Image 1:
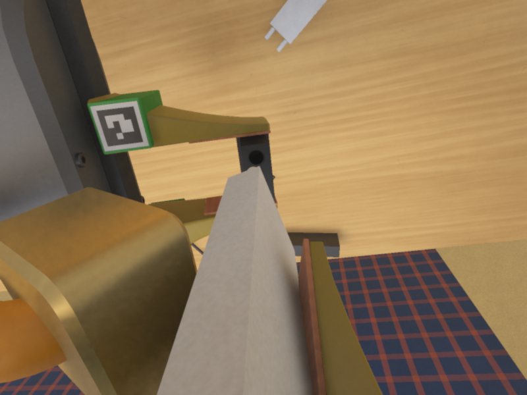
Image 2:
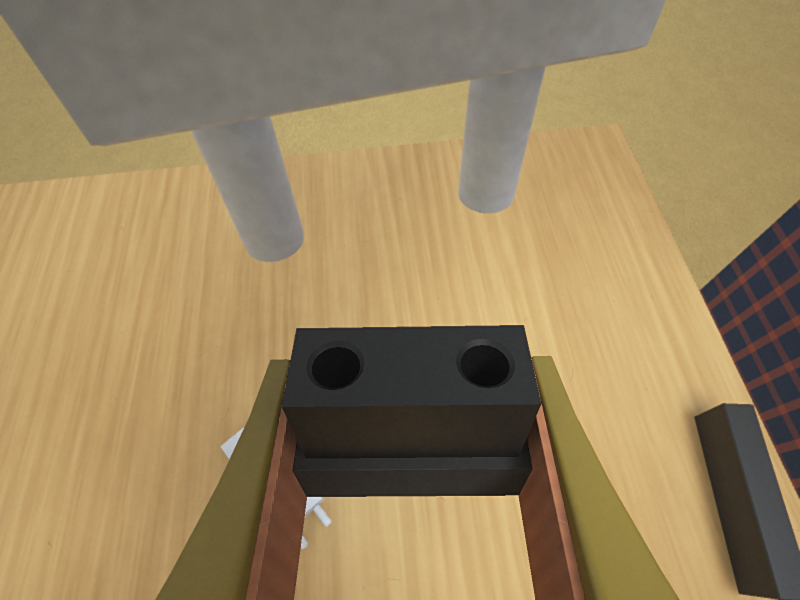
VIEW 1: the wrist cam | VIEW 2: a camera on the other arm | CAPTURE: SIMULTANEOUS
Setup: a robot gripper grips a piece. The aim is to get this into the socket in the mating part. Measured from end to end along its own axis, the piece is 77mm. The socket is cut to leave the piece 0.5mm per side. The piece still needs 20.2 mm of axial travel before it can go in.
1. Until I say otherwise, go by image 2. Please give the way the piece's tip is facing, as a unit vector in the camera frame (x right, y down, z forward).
[0.03, 0.56, 0.83]

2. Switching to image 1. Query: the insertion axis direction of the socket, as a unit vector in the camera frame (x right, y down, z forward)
[-0.10, -0.40, 0.91]

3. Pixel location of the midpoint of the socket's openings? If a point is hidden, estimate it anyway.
(259, 179)

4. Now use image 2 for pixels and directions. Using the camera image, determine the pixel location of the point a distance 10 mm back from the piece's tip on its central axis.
(374, 101)

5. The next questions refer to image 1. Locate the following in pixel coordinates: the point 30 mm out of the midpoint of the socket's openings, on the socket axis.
(267, 215)

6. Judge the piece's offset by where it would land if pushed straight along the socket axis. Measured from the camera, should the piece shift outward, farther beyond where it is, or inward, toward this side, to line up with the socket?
Outward

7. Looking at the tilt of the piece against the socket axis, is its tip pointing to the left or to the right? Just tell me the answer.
right

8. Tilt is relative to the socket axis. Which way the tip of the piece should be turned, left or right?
It should be turned to the left.

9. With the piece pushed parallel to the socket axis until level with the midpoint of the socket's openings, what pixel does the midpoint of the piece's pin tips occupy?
(258, 174)

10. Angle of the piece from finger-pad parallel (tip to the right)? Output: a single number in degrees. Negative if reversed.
0

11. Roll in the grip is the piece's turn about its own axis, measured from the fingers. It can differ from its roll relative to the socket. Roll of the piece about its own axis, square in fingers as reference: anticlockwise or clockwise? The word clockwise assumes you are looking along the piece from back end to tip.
anticlockwise

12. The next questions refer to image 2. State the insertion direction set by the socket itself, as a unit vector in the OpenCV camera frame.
[0.03, 0.65, 0.76]

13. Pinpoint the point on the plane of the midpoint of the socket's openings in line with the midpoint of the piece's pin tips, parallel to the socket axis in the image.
(393, 364)

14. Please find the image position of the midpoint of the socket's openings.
(410, 363)

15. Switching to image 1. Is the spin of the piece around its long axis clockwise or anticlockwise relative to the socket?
anticlockwise

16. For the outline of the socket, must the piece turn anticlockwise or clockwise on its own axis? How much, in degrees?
clockwise, 15 deg

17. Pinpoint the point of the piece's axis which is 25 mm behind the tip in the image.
(262, 239)

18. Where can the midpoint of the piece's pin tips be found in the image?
(263, 196)

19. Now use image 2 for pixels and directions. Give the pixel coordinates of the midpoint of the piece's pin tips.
(384, 221)
